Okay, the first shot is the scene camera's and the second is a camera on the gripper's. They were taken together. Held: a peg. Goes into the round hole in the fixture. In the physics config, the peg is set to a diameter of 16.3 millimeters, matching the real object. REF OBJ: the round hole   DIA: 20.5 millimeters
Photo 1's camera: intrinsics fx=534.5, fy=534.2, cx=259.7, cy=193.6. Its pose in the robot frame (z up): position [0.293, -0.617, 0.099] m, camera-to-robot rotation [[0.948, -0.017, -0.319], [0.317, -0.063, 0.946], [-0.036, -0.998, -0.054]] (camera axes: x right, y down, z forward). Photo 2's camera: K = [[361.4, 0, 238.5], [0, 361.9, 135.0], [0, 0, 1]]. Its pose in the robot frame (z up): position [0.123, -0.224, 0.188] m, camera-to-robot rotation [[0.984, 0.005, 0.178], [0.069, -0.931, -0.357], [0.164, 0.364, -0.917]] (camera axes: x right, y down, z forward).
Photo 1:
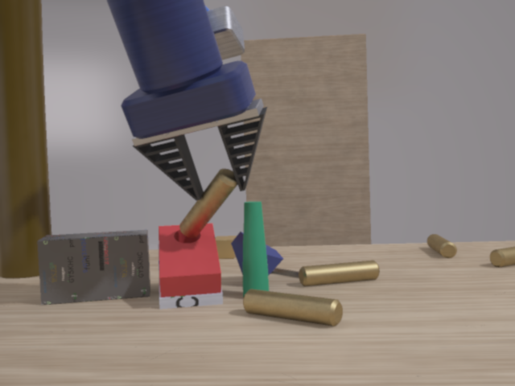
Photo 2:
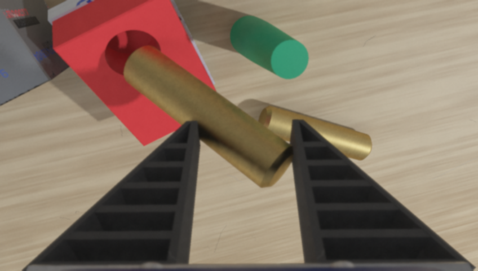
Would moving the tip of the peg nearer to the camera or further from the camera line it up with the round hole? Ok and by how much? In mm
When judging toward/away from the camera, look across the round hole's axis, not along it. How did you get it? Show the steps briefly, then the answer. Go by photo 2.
Photo 2: tip at (138,62), round hole at (133,54)
Photo 1: tip at (188,230), round hole at (187,235)
Let g be the gap along the axis, d the offset away from photo 2's camera, and s the offset to the right in photo 2
s ≈ 0.8 mm
In photo 2 it looks 3.3 mm out along the axis: 0.57 g + 0.82 d = 3.3
In photo 1 it looks 3.6 mm out along the axis: 0.82 g - 0.56 d - 0.14 s = 3.6
Solving: g = 4.9 mm, d = 0.6 mm
Final answer: nearer, 0.6 mm

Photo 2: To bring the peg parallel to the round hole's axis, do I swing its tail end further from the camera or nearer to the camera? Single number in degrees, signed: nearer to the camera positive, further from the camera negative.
9

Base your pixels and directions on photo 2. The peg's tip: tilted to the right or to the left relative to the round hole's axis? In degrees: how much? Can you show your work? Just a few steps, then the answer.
Tip at (138,62)
50 mm back along its center line: (241,140)
If it were straight, that would be at (167,166)
The difference has a component of 81.6 px to the right
At about 3.3 px/mm, that's 81.6 / 3.3 = 24.7 mm
Its tail end leans asin(24.7 / 50) = 30° that way, so its tip points to the left
Final answer: left, 30 degrees

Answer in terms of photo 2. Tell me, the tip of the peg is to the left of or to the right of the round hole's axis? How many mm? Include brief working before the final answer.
Tip at (138,62), round hole at (133,54)
Gap along the axis ≈ 5.0 mm
Pushed straight in, it lands at (136,55)
Its miss has a component of 2.2 px to the right
Scale that way ≈ 2.73 px/mm
Offset = 2.2 / 2.73 = 0.8 mm
Final answer: right, 0.8 mm
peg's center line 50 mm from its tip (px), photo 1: (218,190)
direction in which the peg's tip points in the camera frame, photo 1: [-0.52, 0.62, 0.59]
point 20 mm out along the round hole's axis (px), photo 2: (142,87)
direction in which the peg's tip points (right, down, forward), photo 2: [-0.76, -0.57, 0.33]
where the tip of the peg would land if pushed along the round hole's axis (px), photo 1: (188,236)

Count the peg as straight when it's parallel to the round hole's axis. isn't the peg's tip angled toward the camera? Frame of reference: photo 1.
no
